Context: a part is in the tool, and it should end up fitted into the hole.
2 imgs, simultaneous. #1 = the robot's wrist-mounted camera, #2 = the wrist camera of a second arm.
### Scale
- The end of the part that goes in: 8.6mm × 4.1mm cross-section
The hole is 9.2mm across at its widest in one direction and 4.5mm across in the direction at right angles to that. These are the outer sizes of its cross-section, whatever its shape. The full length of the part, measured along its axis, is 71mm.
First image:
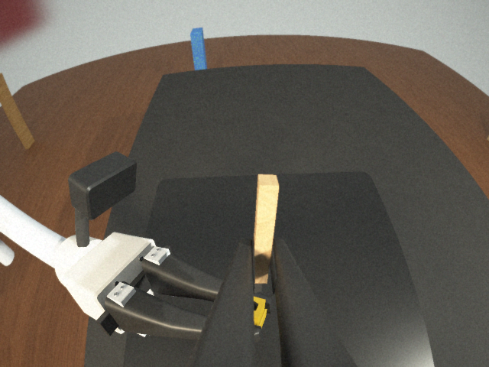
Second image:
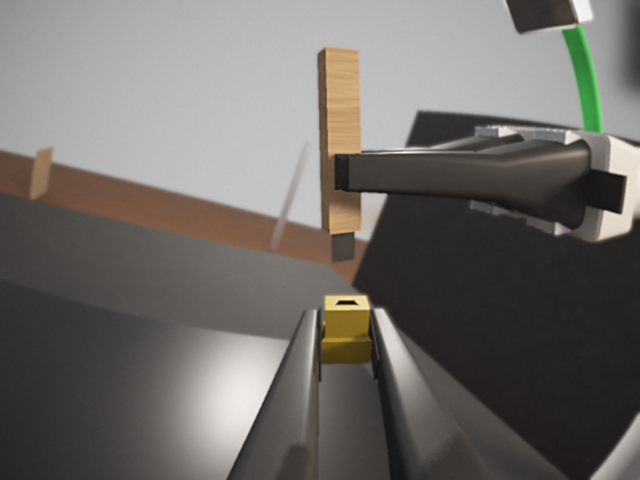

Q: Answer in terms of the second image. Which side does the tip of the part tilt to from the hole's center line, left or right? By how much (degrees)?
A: 1° right
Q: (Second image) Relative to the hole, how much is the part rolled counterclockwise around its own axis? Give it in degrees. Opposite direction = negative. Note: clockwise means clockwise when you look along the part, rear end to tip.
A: 20
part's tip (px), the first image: (257, 288)
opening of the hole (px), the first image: (254, 306)
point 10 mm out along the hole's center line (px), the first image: (254, 297)
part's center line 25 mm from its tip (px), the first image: (260, 258)
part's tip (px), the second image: (341, 259)
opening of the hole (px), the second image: (346, 302)
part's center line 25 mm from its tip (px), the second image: (340, 188)
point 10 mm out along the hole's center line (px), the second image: (347, 277)
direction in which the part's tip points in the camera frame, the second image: [0.02, 0.96, 0.28]
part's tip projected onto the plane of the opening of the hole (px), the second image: (340, 301)
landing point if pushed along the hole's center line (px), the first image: (256, 303)
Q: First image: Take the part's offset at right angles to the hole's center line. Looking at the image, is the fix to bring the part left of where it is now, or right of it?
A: The fix is to bring it left.
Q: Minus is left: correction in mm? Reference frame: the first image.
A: -1 mm
